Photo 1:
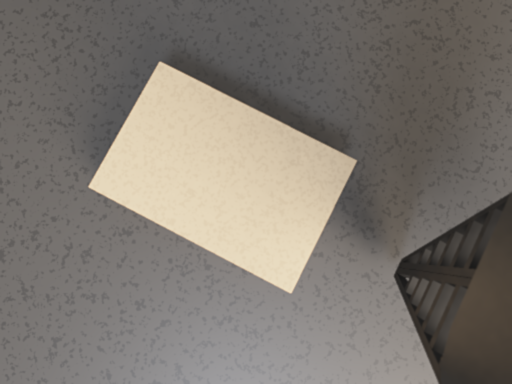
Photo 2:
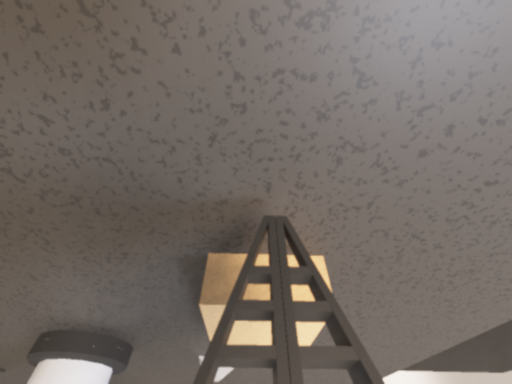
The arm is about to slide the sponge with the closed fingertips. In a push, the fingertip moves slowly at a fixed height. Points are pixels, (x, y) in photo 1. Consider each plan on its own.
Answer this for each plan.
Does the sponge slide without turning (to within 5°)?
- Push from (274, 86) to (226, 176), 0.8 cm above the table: Yes
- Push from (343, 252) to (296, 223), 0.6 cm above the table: Yes
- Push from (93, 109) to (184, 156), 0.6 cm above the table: Yes
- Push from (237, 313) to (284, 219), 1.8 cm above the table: No
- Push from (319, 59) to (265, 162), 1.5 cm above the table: No
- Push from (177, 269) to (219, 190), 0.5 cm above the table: Yes
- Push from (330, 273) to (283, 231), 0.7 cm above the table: Yes
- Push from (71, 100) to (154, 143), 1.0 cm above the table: Yes
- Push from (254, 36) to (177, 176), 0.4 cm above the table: No
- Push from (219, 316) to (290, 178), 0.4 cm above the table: No
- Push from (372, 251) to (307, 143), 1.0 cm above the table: No
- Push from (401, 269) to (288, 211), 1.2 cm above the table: Yes
